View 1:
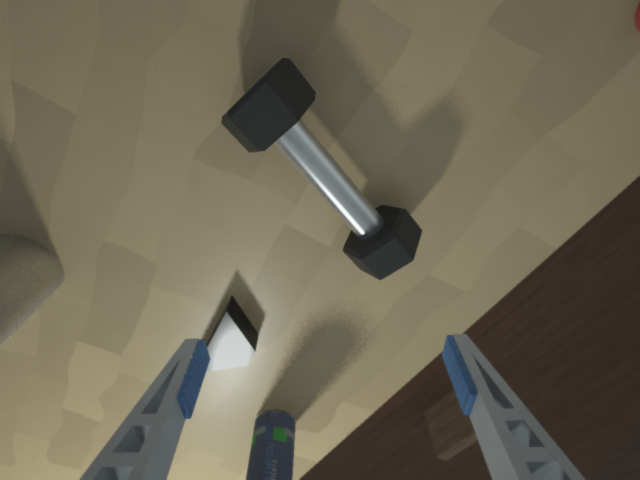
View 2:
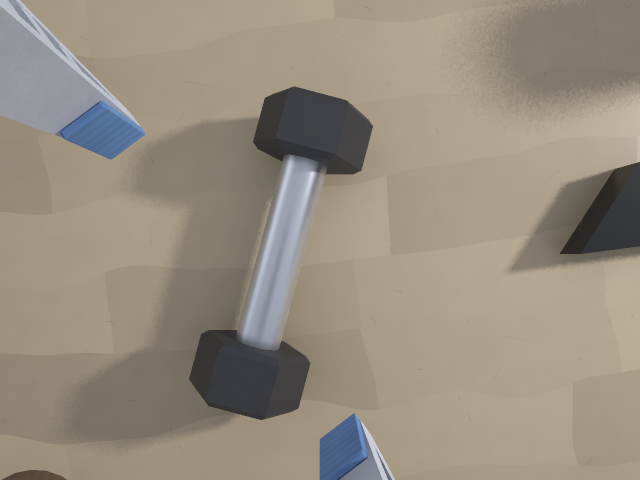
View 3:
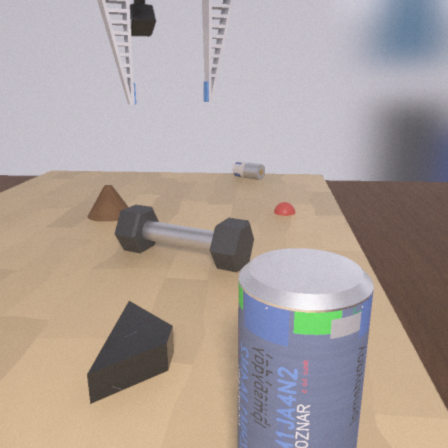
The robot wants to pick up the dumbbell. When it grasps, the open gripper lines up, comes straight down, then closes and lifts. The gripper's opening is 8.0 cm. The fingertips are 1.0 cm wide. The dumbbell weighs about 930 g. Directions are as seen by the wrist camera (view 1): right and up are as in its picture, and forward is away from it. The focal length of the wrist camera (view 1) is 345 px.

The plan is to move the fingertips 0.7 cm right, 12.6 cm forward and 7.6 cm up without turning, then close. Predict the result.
It slips out of the fingers as they lift.

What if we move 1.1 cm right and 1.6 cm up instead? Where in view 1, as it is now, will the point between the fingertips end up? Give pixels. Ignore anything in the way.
(358, 300)

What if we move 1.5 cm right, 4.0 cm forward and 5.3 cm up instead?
(358, 204)

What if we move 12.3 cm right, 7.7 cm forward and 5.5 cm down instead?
(542, 401)

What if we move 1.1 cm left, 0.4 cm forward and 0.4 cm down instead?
(295, 355)

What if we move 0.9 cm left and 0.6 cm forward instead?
(299, 341)

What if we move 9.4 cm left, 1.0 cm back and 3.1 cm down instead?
(20, 456)

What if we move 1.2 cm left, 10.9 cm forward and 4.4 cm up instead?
(305, 228)
